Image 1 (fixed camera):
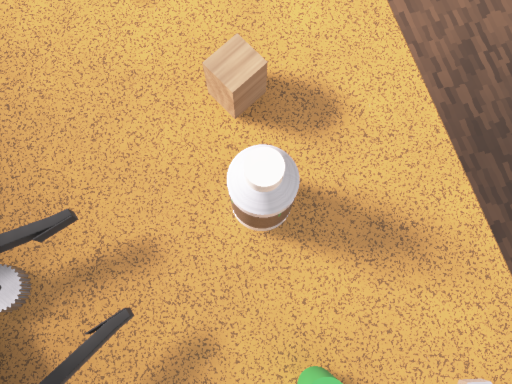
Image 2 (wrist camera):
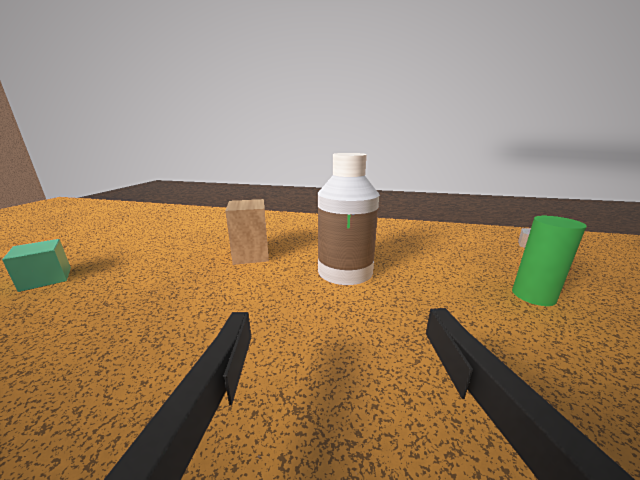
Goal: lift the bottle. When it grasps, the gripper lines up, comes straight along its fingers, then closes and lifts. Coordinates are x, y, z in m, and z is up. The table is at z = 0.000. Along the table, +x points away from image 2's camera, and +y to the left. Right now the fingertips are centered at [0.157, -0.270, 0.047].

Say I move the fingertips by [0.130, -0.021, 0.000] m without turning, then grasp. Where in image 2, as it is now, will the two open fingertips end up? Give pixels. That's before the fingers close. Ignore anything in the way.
[308, 228] and [398, 227]

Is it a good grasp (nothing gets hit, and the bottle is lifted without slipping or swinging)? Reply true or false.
true

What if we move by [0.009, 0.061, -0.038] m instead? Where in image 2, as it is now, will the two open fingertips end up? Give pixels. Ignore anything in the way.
[148, 370] and [300, 367]

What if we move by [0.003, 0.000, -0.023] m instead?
[256, 358] and [418, 354]
